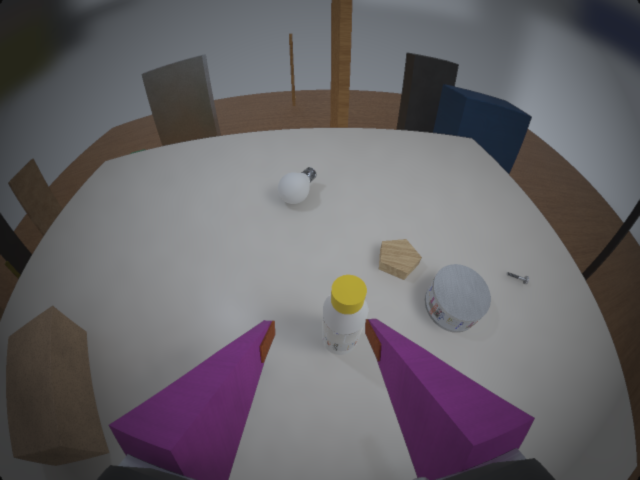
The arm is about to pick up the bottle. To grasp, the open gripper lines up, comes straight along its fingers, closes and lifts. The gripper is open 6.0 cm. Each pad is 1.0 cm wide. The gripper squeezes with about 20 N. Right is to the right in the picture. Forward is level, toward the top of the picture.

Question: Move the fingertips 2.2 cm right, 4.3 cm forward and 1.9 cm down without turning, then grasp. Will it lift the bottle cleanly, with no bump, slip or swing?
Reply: Yes

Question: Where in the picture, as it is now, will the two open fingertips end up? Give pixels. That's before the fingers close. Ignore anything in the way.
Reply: (309, 288) and (382, 286)
